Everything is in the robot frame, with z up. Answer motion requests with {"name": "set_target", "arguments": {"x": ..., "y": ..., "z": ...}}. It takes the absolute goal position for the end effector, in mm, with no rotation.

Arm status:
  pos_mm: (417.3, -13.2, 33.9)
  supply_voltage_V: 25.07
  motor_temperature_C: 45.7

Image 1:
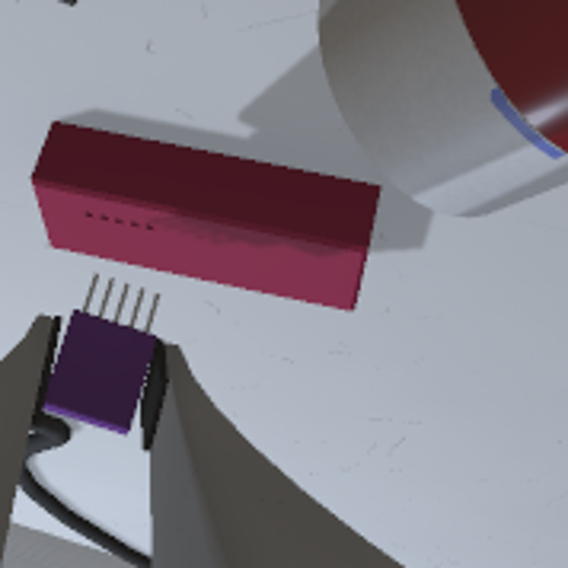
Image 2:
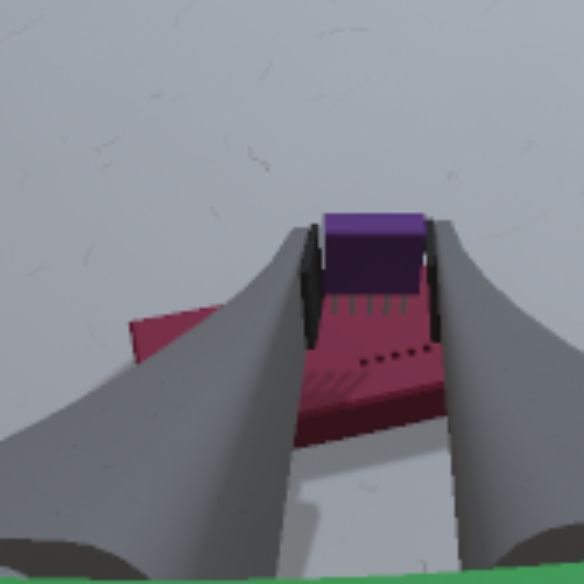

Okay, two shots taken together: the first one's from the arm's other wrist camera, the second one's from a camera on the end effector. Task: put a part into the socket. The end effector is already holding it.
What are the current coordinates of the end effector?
(417.3, -13.2, 33.9)

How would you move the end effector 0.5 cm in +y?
{"name": "set_target", "arguments": {"x": 417.3, "y": -8.2, "z": 33.9}}
